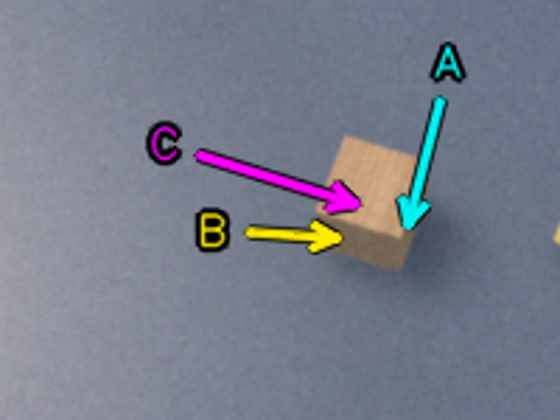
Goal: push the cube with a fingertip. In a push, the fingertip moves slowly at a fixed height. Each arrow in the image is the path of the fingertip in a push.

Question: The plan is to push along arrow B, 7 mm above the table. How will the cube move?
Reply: It slides, and turns counterclockwise by about 50° (seen from above).
